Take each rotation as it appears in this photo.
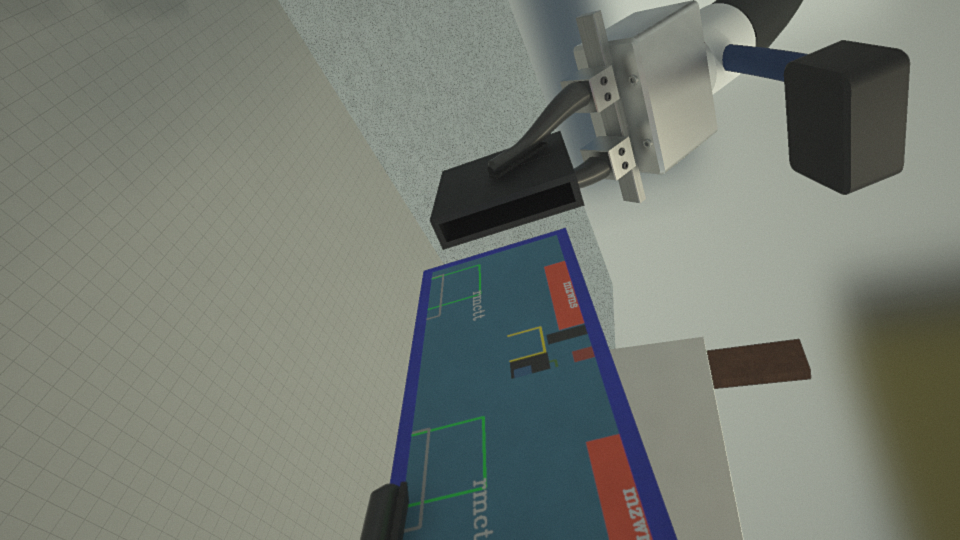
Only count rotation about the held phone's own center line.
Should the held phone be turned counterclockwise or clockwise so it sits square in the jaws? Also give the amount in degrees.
19 degrees clockwise
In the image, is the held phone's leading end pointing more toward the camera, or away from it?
Away
